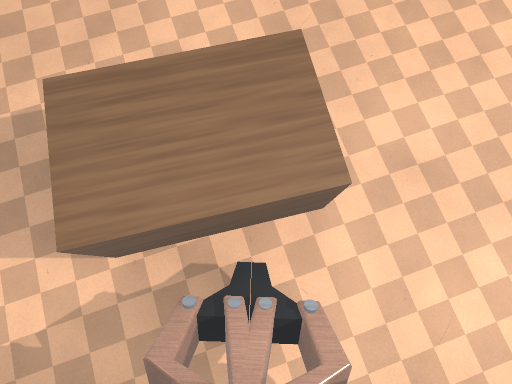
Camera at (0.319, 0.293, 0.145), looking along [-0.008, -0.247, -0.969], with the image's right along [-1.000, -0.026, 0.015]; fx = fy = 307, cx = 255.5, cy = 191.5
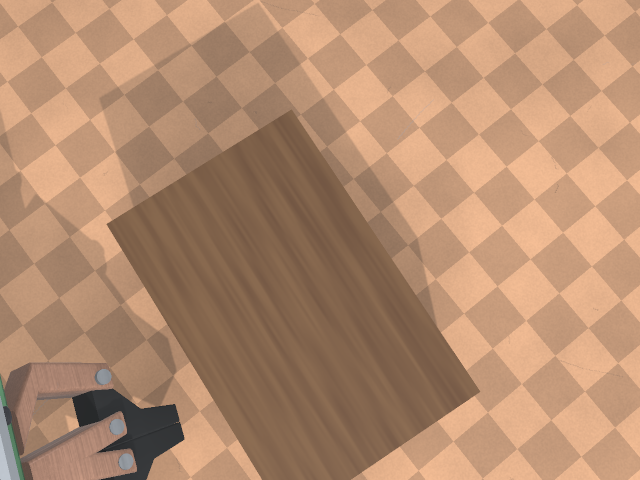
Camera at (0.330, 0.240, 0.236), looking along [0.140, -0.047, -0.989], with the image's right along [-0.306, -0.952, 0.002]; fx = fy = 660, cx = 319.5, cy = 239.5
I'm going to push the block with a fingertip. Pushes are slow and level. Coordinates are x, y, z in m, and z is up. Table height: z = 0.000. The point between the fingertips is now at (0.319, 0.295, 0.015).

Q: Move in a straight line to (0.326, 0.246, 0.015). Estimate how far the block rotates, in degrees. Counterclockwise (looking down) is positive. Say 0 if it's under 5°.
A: 17
